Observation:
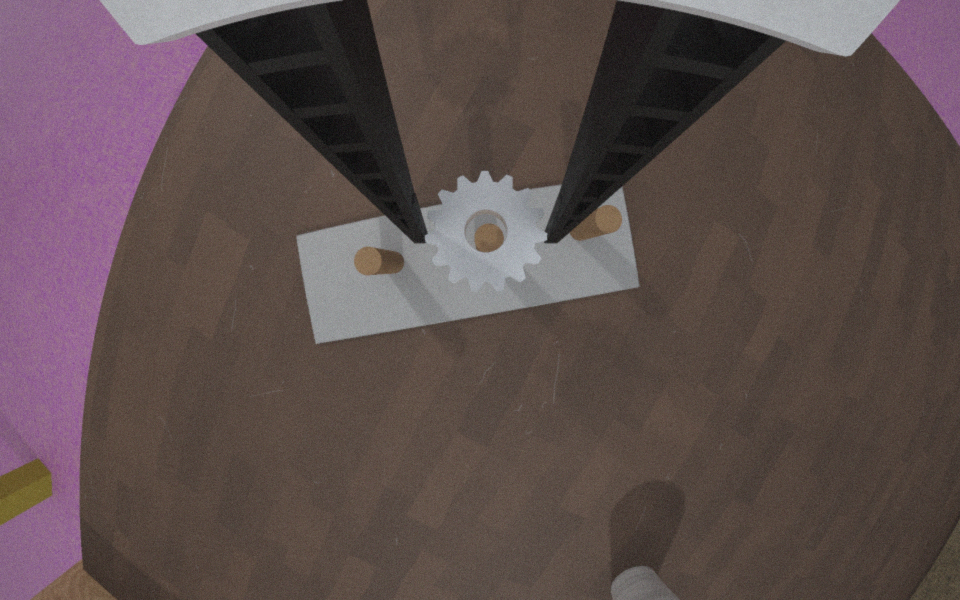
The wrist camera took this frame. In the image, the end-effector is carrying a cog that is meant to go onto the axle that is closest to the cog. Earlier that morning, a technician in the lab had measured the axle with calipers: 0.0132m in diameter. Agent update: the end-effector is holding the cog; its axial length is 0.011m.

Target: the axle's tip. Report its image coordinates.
(489, 238)
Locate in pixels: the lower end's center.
(485, 234)
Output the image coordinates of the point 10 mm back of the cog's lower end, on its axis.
(485, 231)
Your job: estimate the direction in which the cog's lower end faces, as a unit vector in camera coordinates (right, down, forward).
[0.01, -0.05, 1.00]
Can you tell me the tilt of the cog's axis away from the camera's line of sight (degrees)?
6
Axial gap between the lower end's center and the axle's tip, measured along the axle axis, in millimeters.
Hard to tell when looking along the axis: about 12 to 32 mm. A side view would help.
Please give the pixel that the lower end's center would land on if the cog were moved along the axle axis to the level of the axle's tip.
(485, 237)
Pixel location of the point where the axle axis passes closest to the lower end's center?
(490, 234)
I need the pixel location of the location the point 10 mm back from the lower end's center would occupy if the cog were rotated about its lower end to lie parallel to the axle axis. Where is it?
(486, 231)
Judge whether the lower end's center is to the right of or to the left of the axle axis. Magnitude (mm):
1.7 mm left
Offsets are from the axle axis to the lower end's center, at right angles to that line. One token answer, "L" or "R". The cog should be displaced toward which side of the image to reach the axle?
R
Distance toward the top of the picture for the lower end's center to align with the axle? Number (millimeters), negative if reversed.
-0.1
